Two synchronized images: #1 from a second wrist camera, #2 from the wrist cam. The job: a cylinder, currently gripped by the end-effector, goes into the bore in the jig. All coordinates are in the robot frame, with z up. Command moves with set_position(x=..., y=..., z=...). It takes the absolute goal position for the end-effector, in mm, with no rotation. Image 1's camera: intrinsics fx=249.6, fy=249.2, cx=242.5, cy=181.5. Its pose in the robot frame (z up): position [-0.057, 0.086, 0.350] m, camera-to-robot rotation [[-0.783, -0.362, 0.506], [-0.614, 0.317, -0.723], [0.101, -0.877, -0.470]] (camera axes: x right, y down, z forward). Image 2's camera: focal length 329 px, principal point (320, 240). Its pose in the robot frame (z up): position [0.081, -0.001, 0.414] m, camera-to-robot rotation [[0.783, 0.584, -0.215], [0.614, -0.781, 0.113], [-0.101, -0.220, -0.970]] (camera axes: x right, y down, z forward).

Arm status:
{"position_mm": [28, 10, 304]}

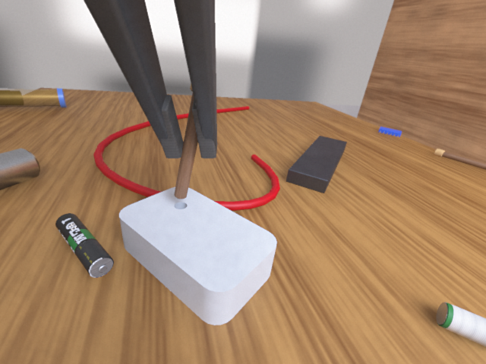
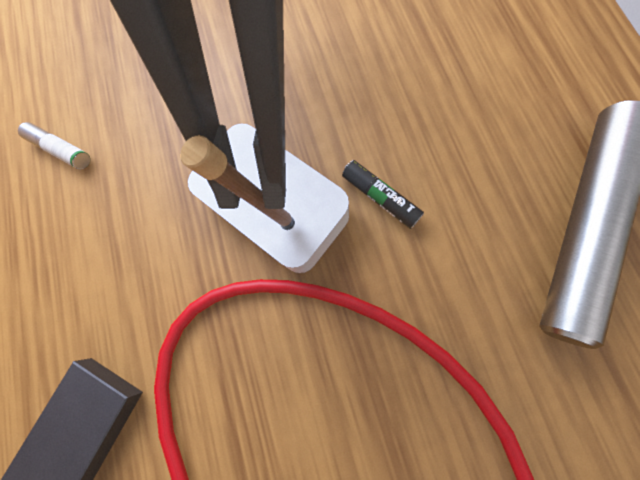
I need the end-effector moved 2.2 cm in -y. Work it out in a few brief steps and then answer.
Now at [28, 10, 304]
Move by [0, -22, 0]
x: 28 + 0 = 28
y: 10 - 22 = -12
z: 304 + 0 = 304
Final answer: set_position(x=28, y=-12, z=304)
